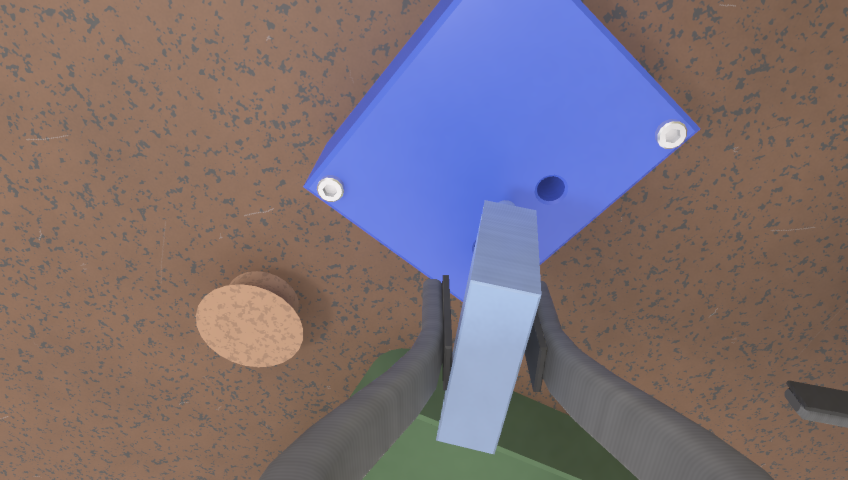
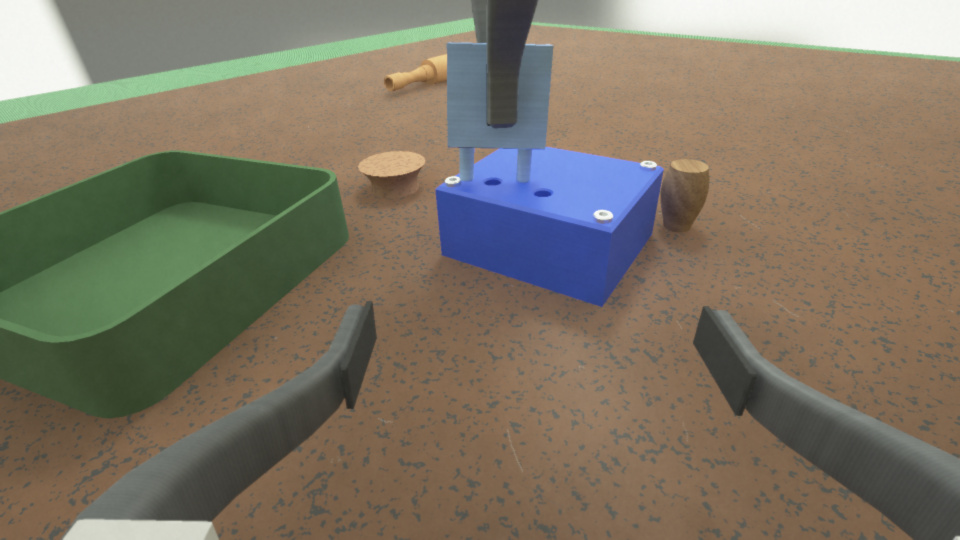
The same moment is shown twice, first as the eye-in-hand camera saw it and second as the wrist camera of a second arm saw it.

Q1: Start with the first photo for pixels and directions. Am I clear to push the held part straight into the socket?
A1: No. Swing the held part's rear end 7° right and 7° away from the camera, pivoting on its tip. Turn it 33° clockwise, as seen from its rear end. Move the held part 7.3 mm right and 6.7 mm towards the camera. Then push it straight in.
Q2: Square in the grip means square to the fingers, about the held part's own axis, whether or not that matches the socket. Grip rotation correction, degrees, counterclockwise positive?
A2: +8°
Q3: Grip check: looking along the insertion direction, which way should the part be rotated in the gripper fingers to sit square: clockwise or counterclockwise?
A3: Counterclockwise
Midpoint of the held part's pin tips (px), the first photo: x=496, y=249
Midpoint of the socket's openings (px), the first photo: x=518, y=220
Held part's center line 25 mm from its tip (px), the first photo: x=491, y=298
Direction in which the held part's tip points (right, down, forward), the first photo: [0.17, -0.43, 0.89]
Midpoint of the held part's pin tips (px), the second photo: x=494, y=180
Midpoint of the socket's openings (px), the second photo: x=517, y=186
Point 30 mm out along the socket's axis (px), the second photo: x=517, y=112
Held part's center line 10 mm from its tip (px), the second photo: x=495, y=156
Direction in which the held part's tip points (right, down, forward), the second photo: [-0.02, 0.90, 0.43]
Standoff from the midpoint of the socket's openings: 1.2 mm
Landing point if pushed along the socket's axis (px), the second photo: x=494, y=183
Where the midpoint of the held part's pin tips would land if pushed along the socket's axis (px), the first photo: x=495, y=246
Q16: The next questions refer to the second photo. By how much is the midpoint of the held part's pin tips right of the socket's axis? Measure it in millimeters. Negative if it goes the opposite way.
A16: -9.1
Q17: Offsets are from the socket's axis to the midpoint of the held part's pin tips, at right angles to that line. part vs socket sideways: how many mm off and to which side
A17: 9.1 mm, left
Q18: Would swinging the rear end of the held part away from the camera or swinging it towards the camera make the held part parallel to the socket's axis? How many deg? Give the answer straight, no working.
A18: 9° towards
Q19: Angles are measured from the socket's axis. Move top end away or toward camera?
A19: toward
